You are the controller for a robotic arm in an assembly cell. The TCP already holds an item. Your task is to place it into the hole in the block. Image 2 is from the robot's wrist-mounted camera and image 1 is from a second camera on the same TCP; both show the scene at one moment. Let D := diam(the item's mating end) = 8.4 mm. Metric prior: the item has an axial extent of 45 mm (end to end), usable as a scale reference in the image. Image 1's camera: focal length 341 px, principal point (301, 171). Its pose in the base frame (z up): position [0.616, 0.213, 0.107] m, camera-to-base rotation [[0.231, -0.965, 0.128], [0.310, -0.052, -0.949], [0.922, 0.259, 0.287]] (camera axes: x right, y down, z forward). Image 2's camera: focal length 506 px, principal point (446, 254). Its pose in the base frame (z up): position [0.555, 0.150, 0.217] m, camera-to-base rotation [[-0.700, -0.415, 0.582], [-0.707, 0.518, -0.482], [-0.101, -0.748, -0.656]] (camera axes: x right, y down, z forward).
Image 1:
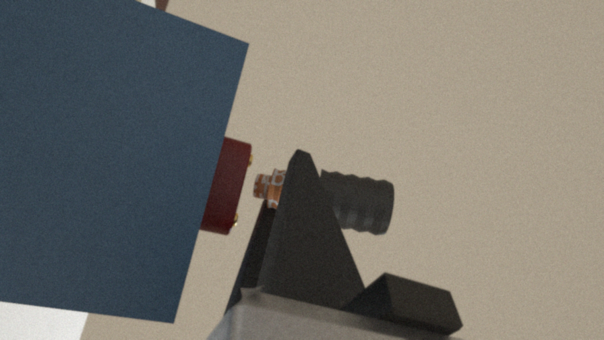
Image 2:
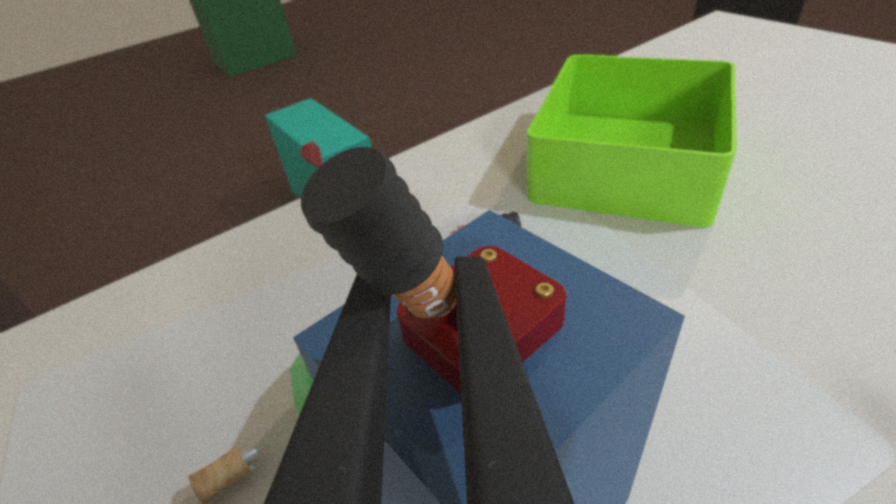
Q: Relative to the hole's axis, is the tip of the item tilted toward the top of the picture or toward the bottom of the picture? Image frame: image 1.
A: down
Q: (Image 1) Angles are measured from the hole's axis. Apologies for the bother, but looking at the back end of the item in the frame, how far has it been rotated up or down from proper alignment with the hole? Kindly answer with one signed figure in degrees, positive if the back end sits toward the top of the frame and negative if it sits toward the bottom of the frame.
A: +4°
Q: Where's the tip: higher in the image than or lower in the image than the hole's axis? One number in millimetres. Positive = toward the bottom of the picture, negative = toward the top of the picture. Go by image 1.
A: -2.9
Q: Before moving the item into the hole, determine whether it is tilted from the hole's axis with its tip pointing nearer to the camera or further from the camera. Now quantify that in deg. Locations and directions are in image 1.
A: 20° further
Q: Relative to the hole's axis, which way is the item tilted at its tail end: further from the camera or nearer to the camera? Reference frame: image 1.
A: nearer
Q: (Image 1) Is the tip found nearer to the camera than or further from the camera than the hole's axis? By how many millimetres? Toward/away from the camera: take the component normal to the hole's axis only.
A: 1.7 mm nearer
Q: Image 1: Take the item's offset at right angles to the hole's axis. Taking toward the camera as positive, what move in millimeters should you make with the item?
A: -1.7 mm
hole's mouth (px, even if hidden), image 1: (238, 189)
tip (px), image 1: (256, 185)
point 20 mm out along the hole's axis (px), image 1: (292, 203)
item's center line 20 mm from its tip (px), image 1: (314, 195)
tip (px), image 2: (440, 302)
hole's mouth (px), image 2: (456, 318)
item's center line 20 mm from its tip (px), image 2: (404, 258)
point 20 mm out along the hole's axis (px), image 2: (448, 258)
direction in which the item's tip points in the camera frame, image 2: [0.38, 0.54, 0.75]
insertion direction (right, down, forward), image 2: [0.10, 0.75, 0.66]
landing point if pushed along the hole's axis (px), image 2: (443, 316)
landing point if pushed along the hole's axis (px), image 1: (240, 181)
